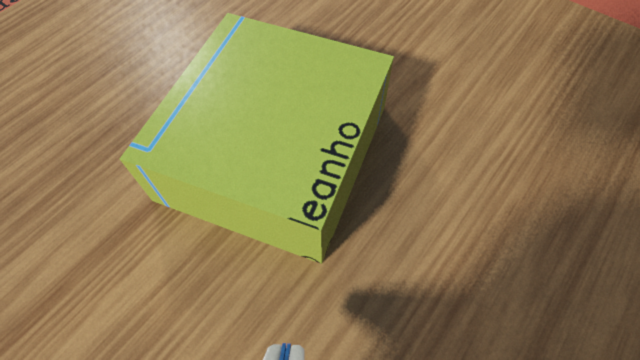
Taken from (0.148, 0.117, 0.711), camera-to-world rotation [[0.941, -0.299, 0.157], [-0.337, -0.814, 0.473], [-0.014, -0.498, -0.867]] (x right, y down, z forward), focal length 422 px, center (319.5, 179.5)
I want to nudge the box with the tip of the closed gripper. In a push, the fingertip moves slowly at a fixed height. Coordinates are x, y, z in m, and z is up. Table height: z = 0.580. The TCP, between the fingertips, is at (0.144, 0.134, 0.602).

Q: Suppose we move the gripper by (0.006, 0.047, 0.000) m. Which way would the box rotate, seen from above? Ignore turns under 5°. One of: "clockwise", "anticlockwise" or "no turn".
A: no turn

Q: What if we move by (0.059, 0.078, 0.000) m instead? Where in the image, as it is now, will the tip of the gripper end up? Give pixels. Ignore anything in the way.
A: (380, 67)
